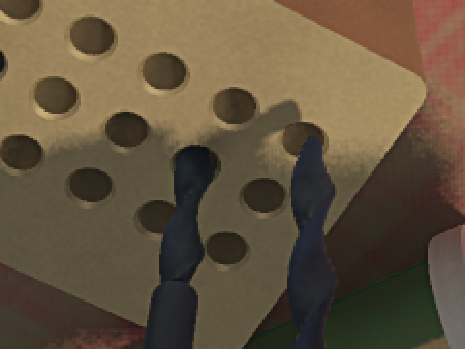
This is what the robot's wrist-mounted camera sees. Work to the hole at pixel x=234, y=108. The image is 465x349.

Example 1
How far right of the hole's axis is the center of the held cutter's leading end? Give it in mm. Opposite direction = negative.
11
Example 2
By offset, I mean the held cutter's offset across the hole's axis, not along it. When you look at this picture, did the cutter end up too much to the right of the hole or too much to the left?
right
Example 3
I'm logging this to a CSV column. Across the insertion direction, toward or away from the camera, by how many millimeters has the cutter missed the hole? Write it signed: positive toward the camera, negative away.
1
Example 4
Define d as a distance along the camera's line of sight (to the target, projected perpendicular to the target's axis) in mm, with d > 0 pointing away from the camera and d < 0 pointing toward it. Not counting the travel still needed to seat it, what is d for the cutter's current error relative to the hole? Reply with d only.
-1
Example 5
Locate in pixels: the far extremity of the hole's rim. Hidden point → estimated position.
[233, 127]
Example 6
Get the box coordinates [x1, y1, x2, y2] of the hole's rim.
[212, 90, 255, 127]
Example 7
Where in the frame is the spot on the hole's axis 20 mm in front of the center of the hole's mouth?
[221, 216]
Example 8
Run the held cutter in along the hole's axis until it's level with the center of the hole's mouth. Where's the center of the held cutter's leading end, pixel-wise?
[313, 107]
